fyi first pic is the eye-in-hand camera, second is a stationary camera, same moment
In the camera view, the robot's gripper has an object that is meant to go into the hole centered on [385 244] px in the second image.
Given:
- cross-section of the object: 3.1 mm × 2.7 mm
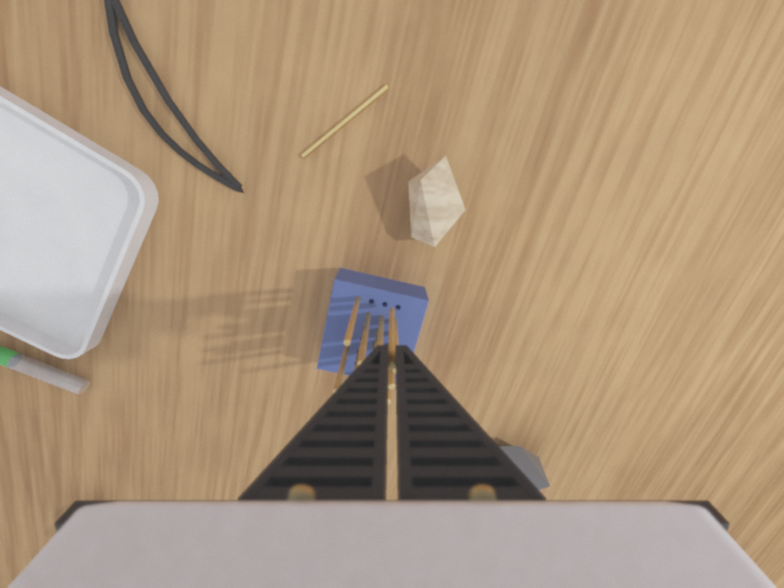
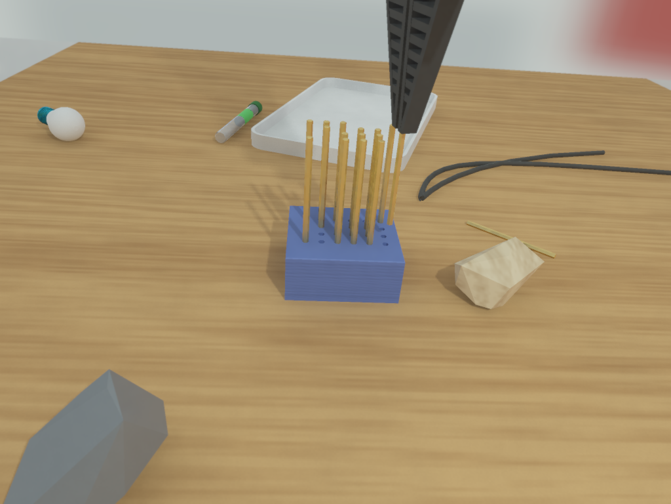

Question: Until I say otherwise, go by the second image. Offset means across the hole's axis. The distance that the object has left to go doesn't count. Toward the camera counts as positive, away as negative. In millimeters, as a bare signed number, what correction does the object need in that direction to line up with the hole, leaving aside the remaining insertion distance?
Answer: 4.0
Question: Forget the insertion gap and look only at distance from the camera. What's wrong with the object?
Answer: Too far from the camera.
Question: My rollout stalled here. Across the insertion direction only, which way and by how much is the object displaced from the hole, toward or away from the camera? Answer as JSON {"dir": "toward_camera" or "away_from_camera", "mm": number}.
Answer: {"dir": "away_from_camera", "mm": 4.0}
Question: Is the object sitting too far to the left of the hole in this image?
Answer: No
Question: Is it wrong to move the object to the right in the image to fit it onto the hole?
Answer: Yes
